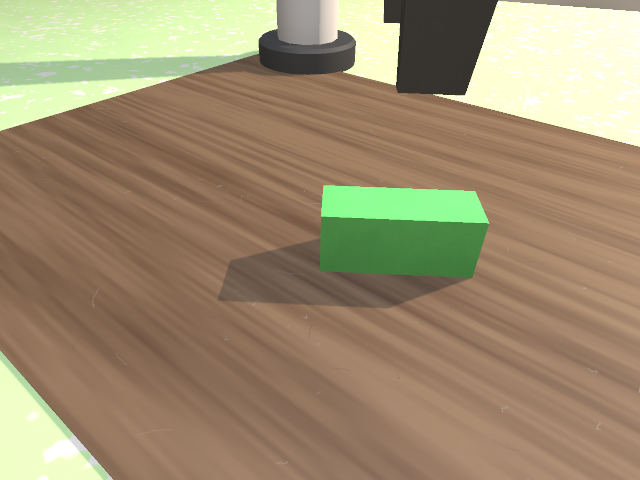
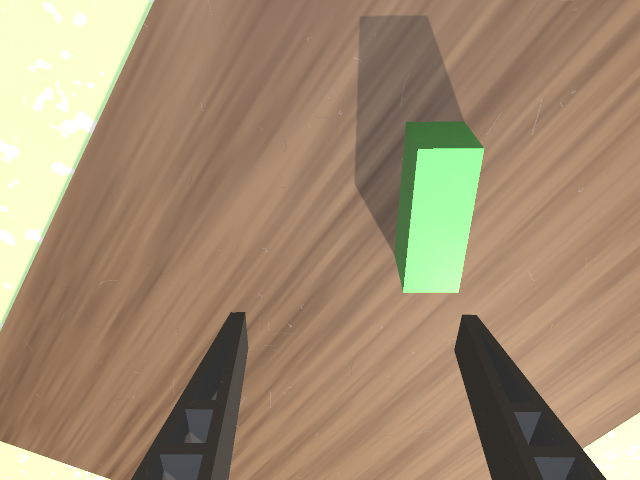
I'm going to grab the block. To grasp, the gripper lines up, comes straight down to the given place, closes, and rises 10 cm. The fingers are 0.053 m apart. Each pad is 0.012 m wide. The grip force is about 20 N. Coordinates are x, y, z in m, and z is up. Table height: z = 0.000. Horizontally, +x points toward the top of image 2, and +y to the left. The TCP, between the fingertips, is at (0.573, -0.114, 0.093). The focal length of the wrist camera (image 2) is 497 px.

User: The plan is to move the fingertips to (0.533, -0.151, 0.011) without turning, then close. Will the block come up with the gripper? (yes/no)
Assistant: yes
